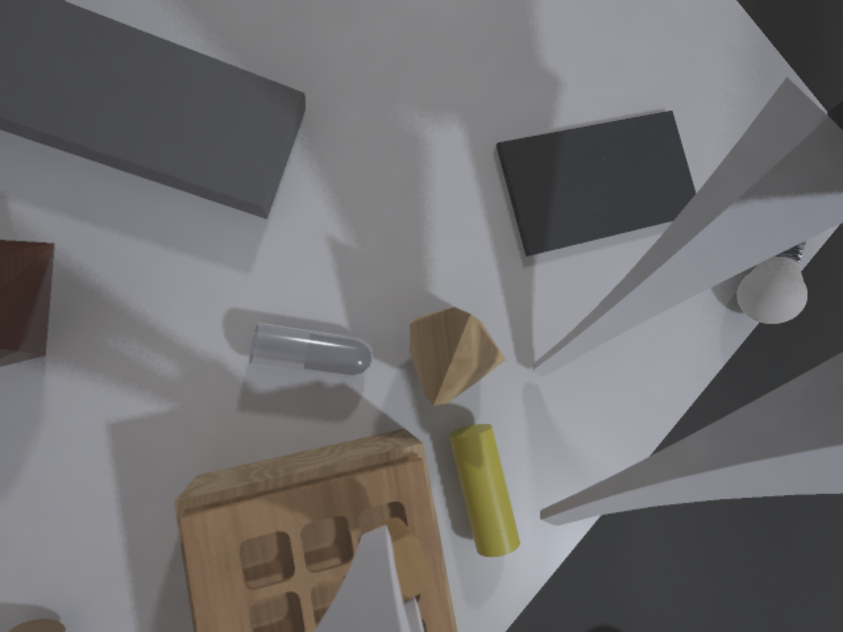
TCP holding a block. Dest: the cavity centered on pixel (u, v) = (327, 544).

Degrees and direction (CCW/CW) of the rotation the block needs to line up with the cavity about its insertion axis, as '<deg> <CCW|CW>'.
12.0 CW

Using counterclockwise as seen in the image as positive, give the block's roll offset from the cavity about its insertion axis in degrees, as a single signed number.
12.0

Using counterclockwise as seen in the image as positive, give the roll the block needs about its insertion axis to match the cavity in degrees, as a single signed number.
-12.0

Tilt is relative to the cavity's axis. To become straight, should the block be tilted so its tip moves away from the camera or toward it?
It should be tilted so its tip moves toward the camera.

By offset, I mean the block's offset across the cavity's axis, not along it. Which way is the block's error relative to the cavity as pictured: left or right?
Right

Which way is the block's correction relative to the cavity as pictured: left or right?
Left

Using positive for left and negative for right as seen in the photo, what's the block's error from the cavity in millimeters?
-16.3 mm
